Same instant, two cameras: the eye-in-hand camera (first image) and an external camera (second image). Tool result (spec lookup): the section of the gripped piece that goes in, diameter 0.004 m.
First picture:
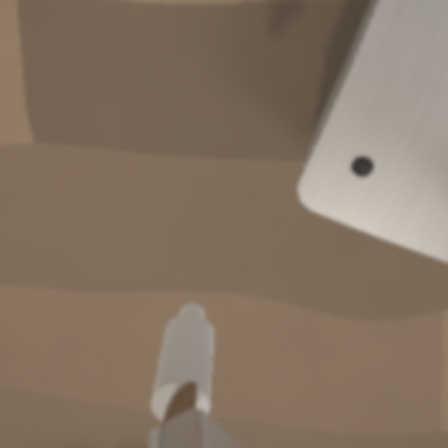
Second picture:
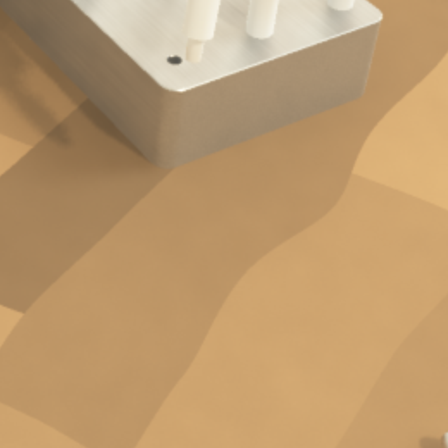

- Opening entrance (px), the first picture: (362, 166)
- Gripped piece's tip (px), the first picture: (192, 312)
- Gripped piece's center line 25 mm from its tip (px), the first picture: (181, 398)
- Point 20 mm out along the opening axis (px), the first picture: (358, 210)
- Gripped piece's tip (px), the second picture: (192, 59)
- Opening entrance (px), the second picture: (174, 59)
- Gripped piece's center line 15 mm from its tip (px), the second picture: (203, 3)
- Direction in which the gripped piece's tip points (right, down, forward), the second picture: [-0.08, 0.88, 0.47]
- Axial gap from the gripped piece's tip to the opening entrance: 2.42 cm
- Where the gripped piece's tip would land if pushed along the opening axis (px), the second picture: (182, 134)
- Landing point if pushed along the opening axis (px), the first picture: (224, 250)
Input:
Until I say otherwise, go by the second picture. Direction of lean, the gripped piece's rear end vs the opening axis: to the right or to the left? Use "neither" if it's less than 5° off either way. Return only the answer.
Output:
neither
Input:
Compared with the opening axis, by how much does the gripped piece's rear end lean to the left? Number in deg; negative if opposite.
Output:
-3
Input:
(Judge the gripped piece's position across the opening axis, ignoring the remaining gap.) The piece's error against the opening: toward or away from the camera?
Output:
Toward
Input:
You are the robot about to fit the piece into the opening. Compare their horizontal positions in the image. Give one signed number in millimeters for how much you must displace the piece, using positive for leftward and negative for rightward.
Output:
+4.5 mm
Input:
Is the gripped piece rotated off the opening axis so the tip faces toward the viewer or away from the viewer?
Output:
Toward
